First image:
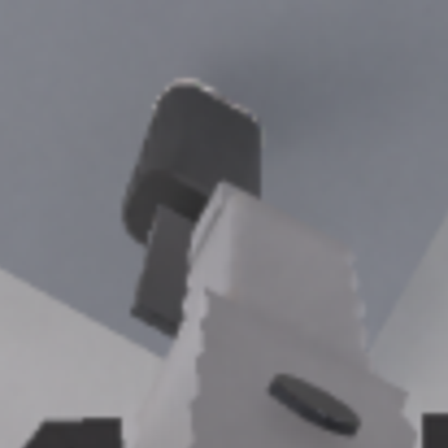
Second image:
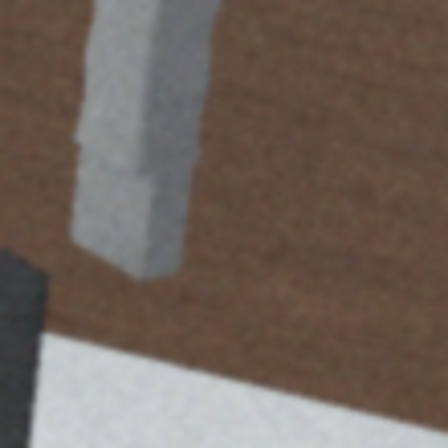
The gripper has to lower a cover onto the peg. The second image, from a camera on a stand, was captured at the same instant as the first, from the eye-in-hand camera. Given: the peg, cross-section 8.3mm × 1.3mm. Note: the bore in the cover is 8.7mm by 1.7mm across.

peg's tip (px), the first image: x=172, y=331
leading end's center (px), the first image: x=270, y=241
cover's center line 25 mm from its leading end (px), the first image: x=270, y=301
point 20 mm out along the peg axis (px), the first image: x=163, y=387
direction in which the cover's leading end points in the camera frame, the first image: [-0.02, -0.04, 1.00]
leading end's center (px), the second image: x=124, y=256
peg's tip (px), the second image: x=24, y=260
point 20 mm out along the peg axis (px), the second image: x=43, y=94
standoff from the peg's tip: 0.01 cm
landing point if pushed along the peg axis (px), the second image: x=124, y=257
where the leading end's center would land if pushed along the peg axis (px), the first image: x=270, y=240

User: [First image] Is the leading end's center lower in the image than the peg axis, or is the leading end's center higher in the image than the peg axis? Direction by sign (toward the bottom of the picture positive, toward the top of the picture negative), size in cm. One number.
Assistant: -0.81

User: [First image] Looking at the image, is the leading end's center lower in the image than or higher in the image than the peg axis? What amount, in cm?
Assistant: 0.81 cm higher

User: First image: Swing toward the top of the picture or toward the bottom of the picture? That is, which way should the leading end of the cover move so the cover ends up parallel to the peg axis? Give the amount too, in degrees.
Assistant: 0°

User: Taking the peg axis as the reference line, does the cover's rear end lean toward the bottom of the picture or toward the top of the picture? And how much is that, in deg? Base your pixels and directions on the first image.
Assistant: 0°
